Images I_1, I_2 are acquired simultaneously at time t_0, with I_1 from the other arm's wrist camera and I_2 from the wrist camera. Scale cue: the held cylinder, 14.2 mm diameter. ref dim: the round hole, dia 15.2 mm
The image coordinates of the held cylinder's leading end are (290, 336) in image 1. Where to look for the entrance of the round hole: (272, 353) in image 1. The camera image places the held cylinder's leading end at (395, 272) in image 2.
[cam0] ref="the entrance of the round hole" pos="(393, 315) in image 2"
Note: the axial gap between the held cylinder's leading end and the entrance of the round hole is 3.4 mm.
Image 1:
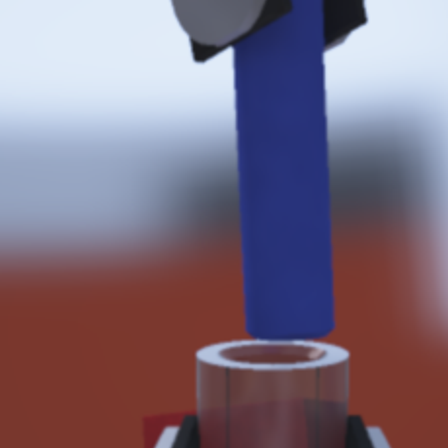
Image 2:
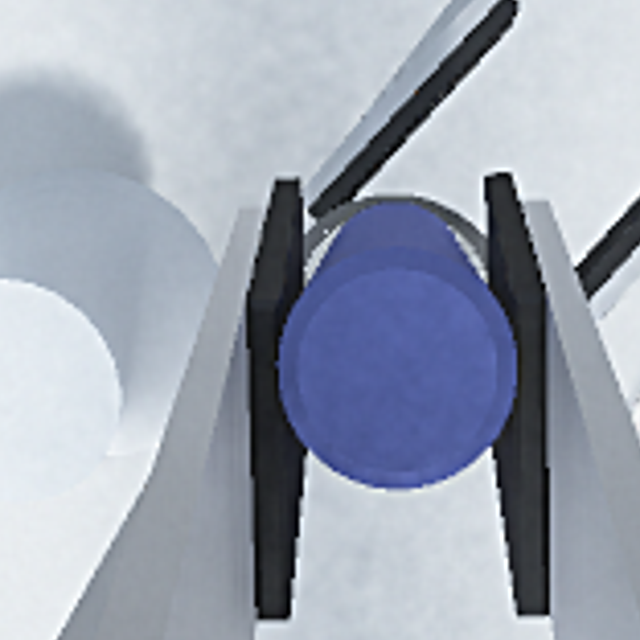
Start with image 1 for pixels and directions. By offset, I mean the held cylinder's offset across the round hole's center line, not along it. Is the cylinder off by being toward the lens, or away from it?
Toward the lens, 3.3 mm.
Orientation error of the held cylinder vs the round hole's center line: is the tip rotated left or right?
Right
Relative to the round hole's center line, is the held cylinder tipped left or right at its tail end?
Left
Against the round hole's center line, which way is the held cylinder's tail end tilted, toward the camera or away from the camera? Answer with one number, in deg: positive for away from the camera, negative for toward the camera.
3
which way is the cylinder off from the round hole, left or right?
right
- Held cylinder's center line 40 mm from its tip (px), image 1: (279, 81)
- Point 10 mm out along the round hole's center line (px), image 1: (272, 292)
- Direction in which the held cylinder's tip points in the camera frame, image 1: [0.04, 0.99, 0.10]
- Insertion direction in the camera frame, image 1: [0.00, 0.99, 0.15]
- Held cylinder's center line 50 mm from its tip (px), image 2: (396, 316)
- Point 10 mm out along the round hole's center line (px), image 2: (393, 318)
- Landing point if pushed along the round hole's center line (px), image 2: (395, 272)
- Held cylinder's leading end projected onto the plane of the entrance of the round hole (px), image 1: (290, 357)
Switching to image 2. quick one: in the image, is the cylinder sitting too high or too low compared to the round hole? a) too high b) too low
a
